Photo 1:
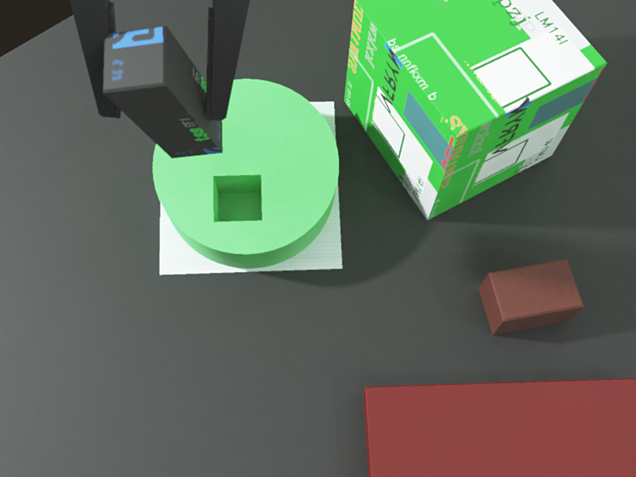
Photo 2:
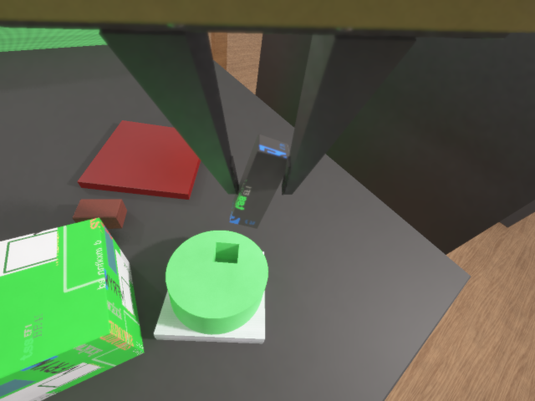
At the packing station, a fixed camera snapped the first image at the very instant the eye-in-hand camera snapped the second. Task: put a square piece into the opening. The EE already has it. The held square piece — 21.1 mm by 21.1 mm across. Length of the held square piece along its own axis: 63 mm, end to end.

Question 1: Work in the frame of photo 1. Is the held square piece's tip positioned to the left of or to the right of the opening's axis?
Left
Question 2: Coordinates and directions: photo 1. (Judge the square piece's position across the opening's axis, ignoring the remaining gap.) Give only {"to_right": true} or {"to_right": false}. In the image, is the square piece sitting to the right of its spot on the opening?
{"to_right": false}
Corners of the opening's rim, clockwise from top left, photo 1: [213, 175], [261, 174], [262, 220], [213, 222]
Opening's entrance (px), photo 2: [226, 252]
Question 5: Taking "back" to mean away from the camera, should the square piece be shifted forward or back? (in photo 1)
forward
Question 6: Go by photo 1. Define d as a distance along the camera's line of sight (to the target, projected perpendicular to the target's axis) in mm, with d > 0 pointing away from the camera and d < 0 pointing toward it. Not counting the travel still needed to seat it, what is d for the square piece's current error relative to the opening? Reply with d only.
11.6
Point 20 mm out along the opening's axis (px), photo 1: [234, 184]
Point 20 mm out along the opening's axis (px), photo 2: [227, 238]
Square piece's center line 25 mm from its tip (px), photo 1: [175, 106]
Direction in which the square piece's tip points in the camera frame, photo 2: [-0.35, 0.72, 0.60]
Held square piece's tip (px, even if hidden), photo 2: [243, 216]
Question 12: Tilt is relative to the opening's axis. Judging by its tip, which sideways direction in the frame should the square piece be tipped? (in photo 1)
Left
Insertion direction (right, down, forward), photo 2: [-0.16, 0.75, 0.64]
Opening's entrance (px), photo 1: [237, 198]
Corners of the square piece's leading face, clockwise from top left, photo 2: [232, 204], [256, 210], [255, 228], [230, 222]
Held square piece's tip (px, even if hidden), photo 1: [197, 131]
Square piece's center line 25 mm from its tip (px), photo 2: [254, 192]
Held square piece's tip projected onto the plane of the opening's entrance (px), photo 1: [212, 180]
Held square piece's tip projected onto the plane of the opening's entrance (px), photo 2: [238, 261]
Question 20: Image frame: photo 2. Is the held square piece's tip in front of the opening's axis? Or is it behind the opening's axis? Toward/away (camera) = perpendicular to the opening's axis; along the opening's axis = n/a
In front
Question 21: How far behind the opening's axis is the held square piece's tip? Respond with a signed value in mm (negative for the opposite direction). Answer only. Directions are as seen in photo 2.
-9.2
